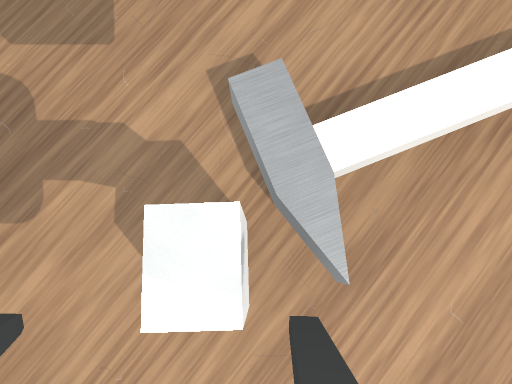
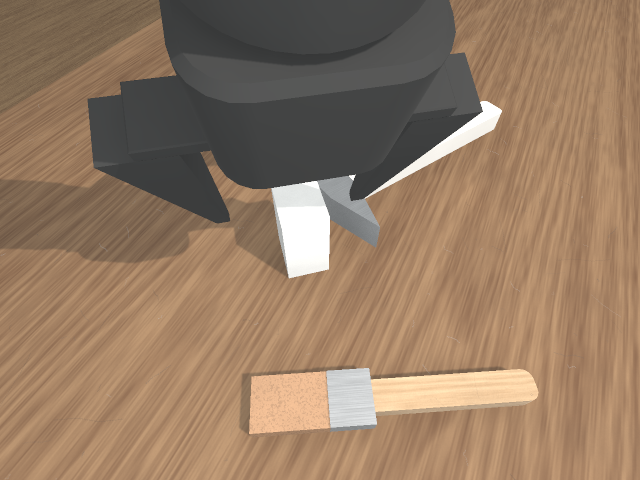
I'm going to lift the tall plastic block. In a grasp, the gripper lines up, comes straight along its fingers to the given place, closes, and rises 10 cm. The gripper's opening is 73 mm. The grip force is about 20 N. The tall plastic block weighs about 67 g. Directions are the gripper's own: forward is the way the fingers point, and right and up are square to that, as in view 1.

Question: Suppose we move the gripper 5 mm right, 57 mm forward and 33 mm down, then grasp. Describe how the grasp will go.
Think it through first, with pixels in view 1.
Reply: Open fingertips: (125, 311) and (288, 313)
Their height above the table: 7 mm
Way in: clear.
The fingers overlap it by 3 mm from their tips.
They only catch its edge, so the first finger pushes it aside.
Answer: A finger catches its edge, and pushes it aside.
